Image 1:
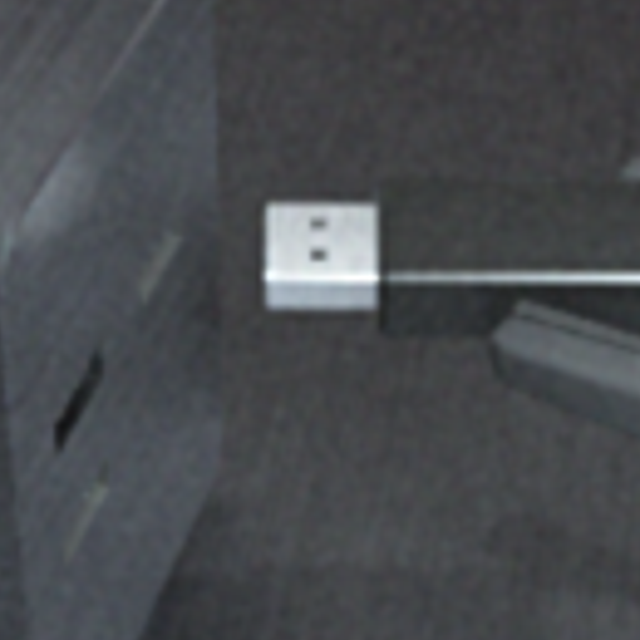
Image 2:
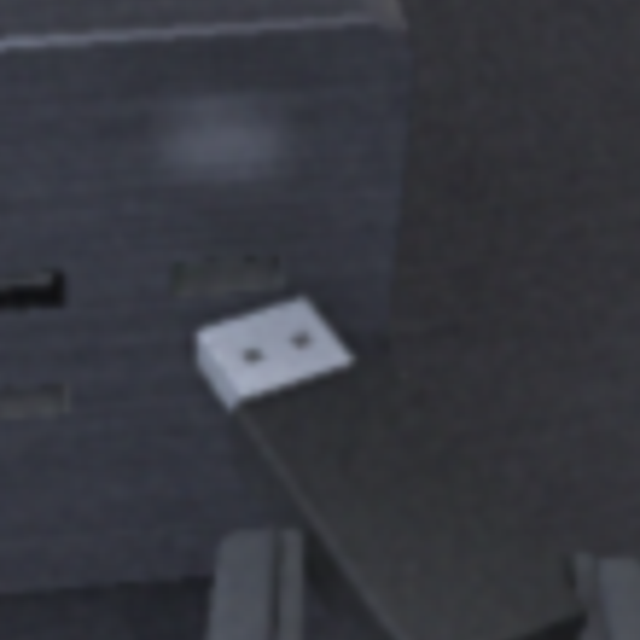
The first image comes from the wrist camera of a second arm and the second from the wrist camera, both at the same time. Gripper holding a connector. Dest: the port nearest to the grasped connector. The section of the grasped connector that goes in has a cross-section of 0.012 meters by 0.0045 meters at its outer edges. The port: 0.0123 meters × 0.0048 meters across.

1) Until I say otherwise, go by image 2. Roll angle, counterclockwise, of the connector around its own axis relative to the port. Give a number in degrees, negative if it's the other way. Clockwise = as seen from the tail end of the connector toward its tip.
0

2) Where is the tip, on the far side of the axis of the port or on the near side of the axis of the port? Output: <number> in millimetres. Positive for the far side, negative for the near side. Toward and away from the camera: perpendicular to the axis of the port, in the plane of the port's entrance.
-2.9

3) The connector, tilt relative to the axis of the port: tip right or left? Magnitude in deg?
left, 17 deg

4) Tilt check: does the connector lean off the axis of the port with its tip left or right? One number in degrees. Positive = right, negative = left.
-17

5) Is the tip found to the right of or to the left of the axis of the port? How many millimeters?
right, 0.9 mm
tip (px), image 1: [266, 255]
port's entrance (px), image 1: [161, 255]
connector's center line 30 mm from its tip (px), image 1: [548, 256]
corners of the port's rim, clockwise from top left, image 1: [180, 205], [181, 238], [142, 307], [140, 273]
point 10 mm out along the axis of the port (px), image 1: [248, 274]
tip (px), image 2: [250, 329]
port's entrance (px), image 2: [228, 275]
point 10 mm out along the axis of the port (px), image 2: [243, 338]
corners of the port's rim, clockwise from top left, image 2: [172, 263], [285, 254], [283, 287], [171, 296]
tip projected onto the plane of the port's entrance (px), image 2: [232, 254]
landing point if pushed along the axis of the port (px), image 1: [161, 232]

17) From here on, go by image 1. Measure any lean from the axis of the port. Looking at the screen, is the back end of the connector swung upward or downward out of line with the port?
upward

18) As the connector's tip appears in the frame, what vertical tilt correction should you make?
Tip tilted up
